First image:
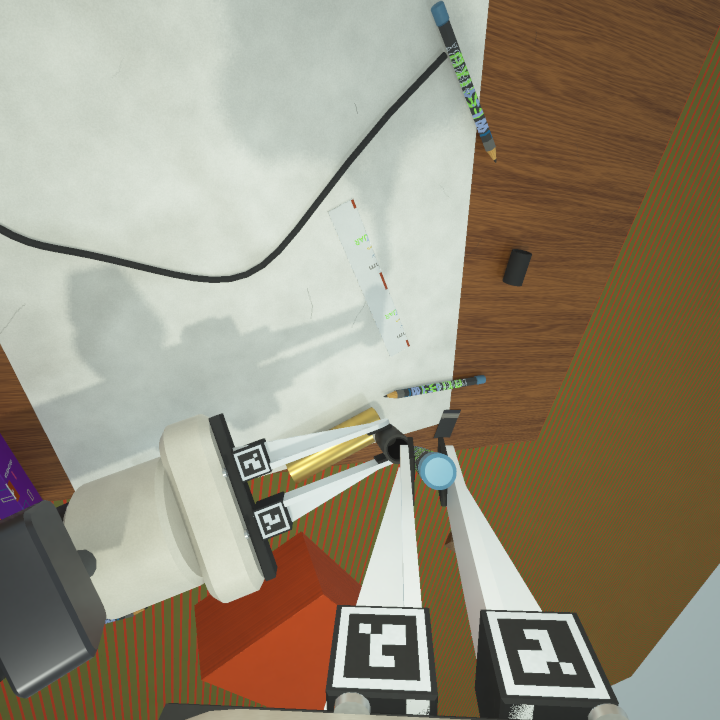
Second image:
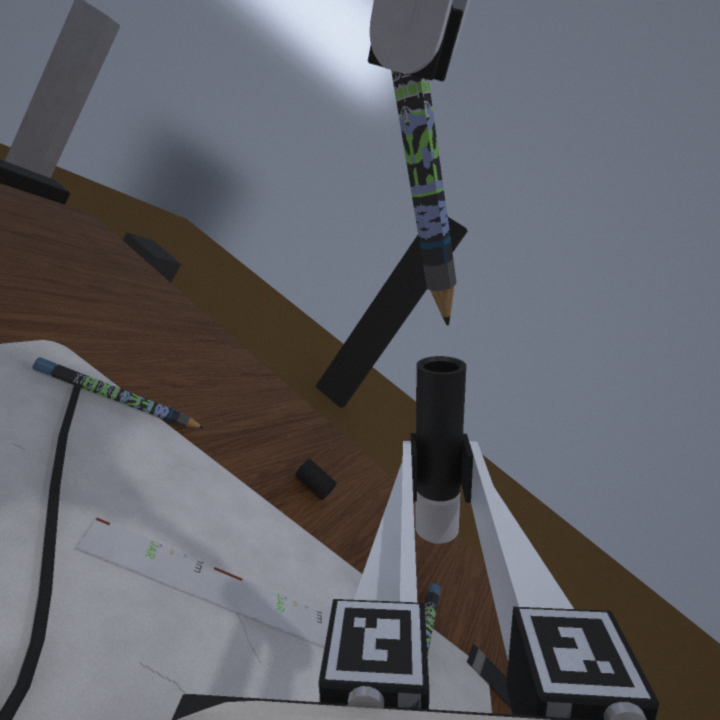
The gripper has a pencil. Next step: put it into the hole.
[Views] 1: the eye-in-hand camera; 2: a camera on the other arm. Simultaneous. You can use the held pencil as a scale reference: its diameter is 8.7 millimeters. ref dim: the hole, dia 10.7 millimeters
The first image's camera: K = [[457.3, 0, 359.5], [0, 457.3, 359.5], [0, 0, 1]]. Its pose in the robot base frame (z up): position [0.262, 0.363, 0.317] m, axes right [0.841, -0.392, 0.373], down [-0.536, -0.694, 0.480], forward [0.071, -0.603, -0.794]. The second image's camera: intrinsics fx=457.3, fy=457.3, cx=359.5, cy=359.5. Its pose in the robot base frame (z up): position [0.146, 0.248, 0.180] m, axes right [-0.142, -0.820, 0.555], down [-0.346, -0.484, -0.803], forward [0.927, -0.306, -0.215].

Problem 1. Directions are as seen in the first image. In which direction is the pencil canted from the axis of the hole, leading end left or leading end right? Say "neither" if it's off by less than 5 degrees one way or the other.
Right
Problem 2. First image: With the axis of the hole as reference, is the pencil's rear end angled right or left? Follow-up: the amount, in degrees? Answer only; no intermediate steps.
7.5 degrees left
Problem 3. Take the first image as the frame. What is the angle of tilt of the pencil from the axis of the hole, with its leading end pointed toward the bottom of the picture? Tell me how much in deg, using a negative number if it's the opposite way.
7.9
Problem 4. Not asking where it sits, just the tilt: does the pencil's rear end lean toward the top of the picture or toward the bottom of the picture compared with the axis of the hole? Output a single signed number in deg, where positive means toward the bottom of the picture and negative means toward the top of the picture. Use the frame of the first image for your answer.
-7.9
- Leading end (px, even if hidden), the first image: x=414, y=453
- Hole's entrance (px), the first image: x=398, y=449
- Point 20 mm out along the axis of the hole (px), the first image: x=405, y=456
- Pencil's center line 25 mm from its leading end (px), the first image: x=417, y=455
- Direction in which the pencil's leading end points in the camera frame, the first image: [0.06, 0.16, 0.98]
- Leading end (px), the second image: x=447, y=325
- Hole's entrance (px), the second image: x=441, y=364
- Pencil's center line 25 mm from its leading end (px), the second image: x=435, y=243
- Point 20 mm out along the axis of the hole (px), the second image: x=442, y=299
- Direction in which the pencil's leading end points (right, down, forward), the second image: [0.22, 0.89, 0.40]
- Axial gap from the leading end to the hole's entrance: 11 mm
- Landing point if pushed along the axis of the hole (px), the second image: x=446, y=358
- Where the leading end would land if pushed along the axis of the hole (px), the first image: x=410, y=449
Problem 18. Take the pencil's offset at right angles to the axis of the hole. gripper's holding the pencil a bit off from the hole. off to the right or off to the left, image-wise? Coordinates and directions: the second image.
to the right
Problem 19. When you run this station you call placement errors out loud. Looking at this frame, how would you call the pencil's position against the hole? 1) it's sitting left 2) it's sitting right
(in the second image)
2
